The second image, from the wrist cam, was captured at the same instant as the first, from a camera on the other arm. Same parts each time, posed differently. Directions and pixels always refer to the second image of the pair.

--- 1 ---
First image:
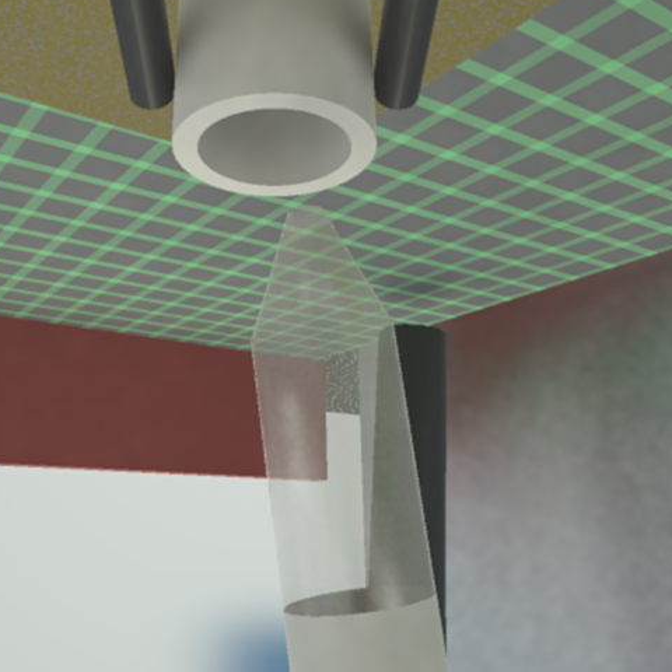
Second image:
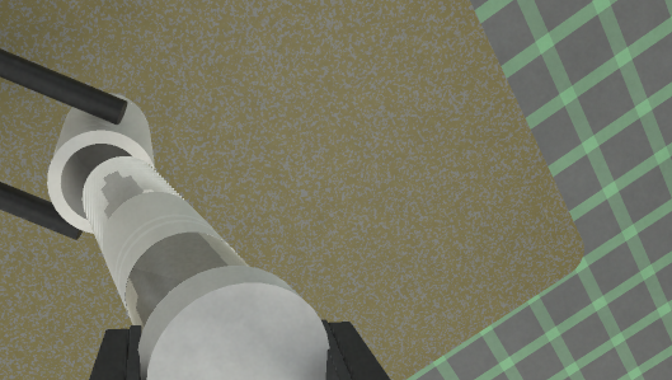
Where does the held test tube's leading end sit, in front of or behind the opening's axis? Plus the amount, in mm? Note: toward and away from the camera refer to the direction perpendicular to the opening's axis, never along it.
In front, 4.0 mm
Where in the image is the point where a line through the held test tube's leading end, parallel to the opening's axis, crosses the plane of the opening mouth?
(113, 171)

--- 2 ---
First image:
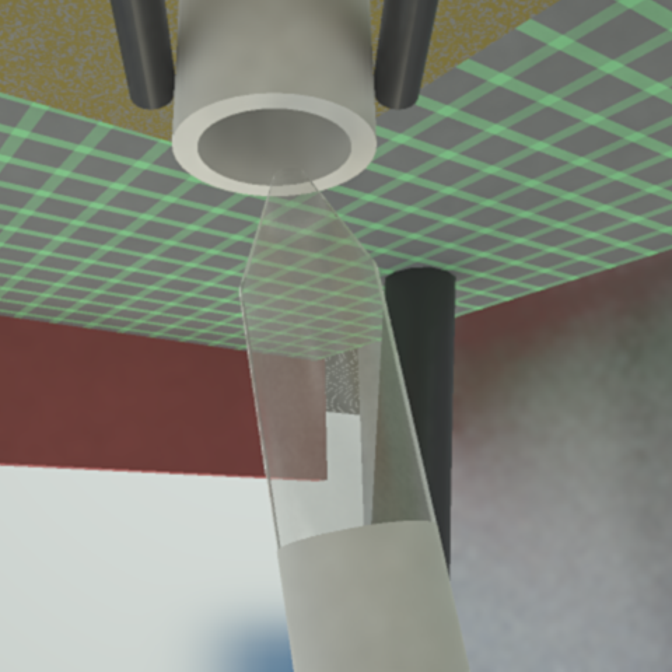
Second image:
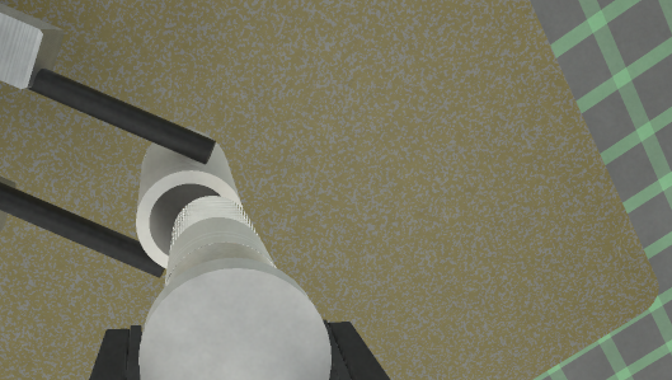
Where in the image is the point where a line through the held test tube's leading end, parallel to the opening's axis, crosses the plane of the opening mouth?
(210, 222)

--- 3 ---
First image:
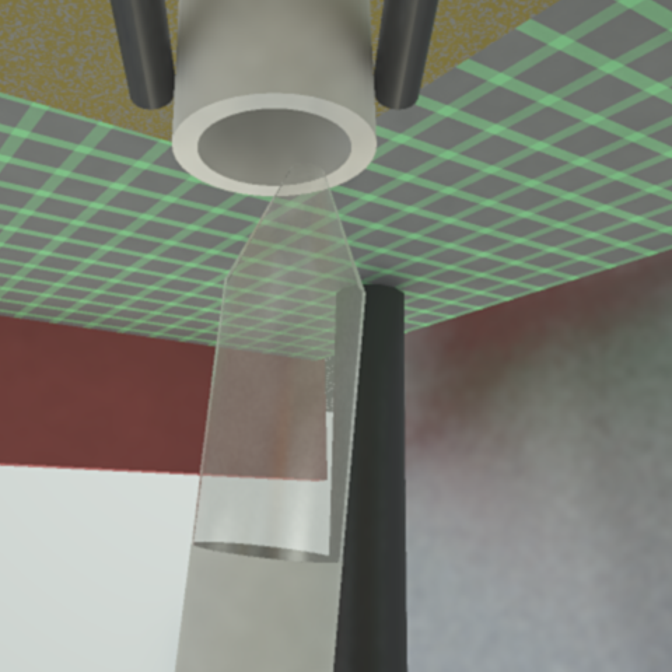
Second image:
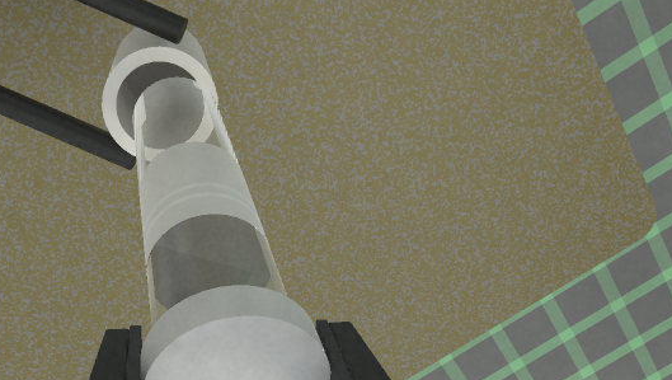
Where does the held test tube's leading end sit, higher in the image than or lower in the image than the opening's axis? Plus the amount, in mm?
Higher, 4.3 mm
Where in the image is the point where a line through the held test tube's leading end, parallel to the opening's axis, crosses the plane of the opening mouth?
(170, 90)

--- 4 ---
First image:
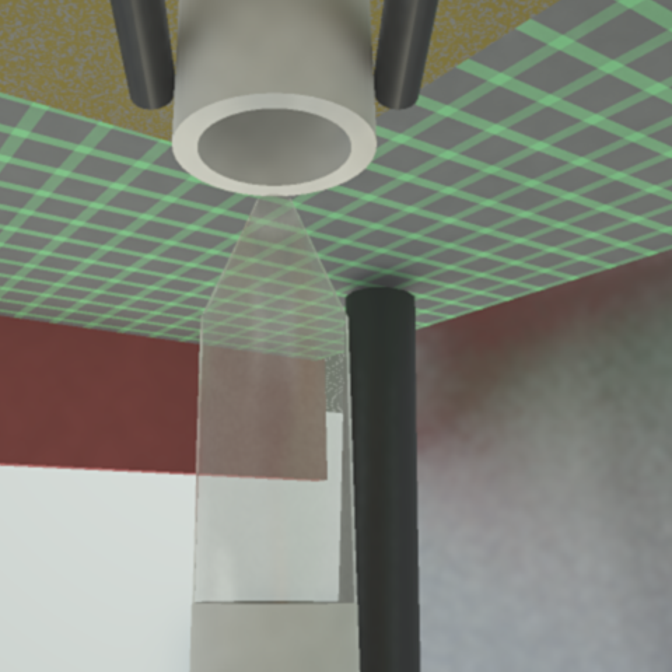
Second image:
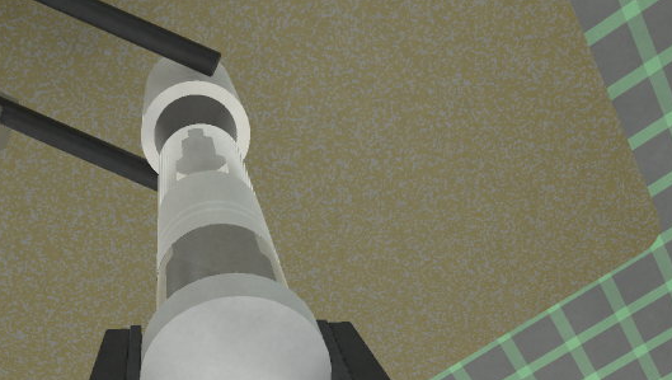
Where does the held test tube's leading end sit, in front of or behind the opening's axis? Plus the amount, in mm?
0.0 mm
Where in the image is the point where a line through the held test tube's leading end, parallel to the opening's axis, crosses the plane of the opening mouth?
(195, 136)

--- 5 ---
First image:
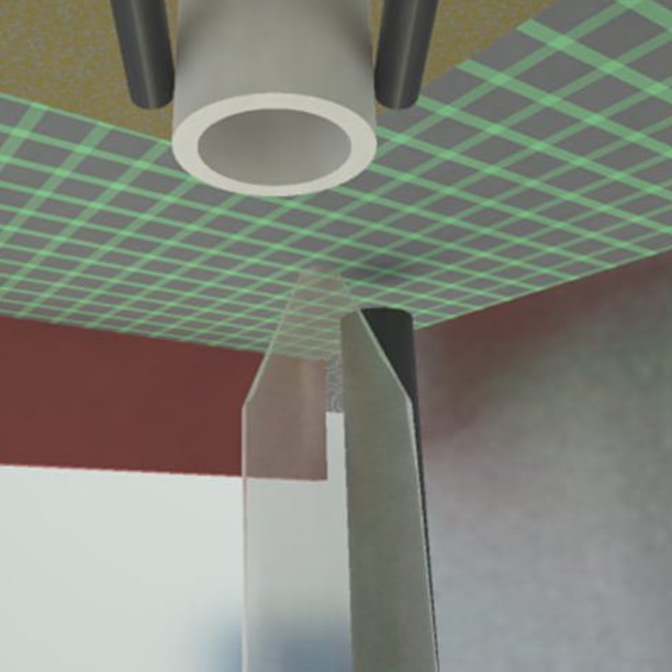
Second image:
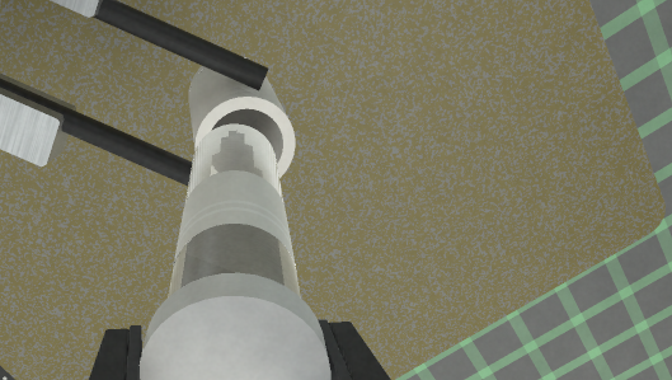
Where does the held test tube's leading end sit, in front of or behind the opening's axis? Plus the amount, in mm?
In front, 9.9 mm
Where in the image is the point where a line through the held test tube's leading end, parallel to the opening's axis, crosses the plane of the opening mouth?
(227, 118)
